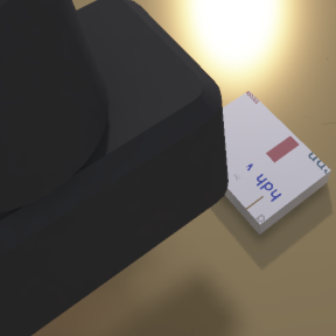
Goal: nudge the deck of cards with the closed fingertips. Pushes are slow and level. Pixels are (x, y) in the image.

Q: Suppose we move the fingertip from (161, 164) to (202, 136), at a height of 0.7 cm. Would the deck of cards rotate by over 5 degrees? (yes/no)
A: yes
